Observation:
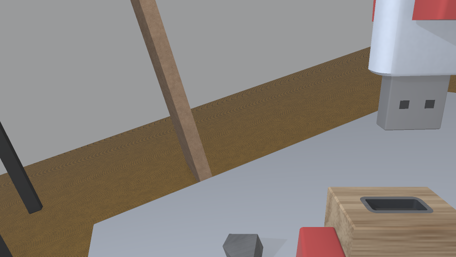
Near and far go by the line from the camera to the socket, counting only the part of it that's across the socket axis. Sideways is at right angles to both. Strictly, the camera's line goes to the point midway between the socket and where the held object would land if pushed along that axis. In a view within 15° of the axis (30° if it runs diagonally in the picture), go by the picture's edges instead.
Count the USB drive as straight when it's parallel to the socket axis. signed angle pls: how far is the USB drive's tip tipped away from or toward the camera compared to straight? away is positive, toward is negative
+2°

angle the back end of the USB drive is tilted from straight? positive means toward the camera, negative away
+2°
